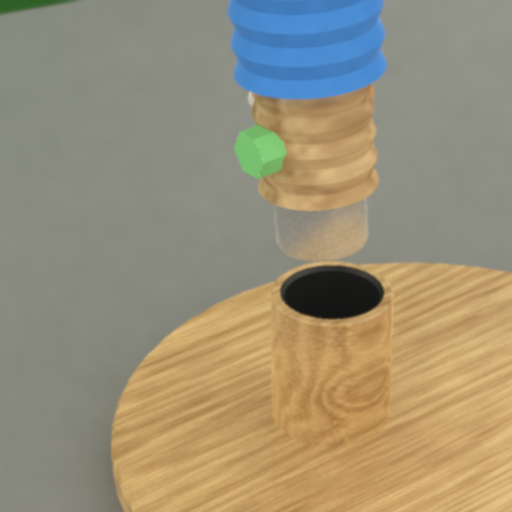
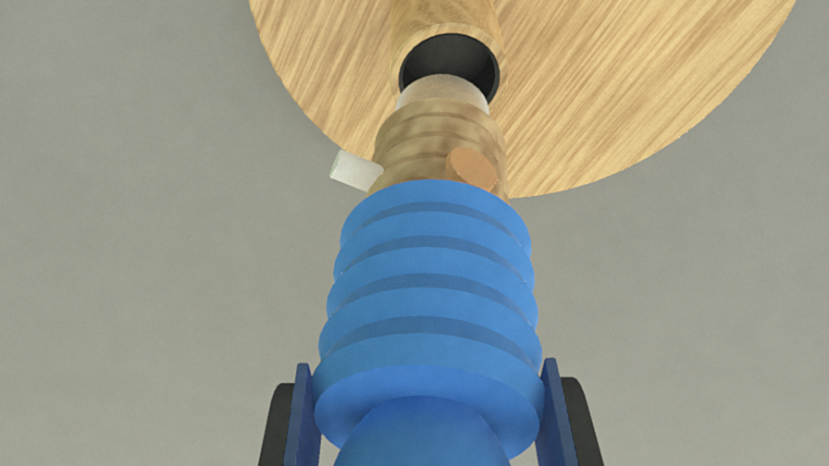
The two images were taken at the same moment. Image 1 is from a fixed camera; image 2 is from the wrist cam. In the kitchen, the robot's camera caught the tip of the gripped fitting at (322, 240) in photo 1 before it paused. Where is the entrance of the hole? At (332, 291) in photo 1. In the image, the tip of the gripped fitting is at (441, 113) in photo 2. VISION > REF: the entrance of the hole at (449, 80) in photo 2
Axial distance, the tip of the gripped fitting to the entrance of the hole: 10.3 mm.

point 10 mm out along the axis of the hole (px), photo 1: (332, 243)
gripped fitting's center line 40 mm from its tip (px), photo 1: (307, 28)
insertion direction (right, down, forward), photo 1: [0.00, 0.86, 0.51]
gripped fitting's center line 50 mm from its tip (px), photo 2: (429, 361)
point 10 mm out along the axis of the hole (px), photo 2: (452, 111)
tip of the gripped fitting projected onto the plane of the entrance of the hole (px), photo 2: (439, 82)
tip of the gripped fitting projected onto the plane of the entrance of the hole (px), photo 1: (322, 290)

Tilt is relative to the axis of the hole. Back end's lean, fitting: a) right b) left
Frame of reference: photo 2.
b

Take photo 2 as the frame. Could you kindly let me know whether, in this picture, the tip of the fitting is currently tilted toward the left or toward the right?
The tip is tilted toward the right.

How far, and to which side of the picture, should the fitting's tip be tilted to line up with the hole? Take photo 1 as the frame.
4° to the left

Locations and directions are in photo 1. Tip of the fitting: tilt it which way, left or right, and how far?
4° to the left
